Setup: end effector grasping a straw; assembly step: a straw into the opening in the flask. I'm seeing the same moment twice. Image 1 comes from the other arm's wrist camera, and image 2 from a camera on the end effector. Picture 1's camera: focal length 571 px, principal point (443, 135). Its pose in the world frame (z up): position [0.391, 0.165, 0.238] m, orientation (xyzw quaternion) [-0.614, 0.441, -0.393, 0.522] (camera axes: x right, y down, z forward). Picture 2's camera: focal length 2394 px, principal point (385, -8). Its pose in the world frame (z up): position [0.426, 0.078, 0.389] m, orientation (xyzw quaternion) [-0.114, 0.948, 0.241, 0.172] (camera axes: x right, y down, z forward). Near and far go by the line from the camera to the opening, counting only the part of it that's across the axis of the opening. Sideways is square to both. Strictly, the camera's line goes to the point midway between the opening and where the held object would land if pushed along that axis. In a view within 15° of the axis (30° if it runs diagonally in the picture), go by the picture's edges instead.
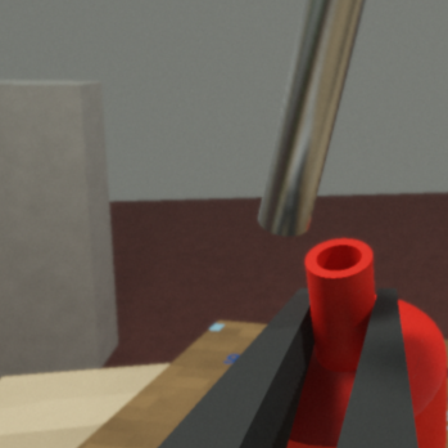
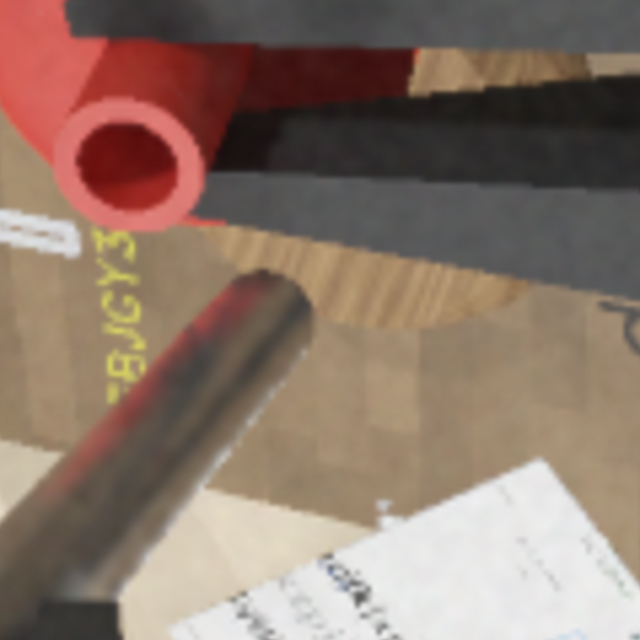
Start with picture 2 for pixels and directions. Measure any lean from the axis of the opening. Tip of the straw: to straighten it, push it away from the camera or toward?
Toward
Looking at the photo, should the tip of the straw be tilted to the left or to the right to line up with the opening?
To the left.
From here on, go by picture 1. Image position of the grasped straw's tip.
(284, 221)
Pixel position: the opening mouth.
(339, 257)
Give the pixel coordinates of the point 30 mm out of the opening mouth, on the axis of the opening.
(330, 154)
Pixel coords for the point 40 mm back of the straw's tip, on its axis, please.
(324, 48)
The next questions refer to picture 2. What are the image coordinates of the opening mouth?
(127, 166)
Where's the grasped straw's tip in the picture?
(264, 320)
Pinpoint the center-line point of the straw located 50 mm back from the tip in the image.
(122, 486)
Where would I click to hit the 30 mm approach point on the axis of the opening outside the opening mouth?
(60, 311)
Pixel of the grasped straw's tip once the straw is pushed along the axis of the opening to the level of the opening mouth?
(300, 210)
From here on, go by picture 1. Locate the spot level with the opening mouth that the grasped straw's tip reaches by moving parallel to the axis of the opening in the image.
(294, 304)
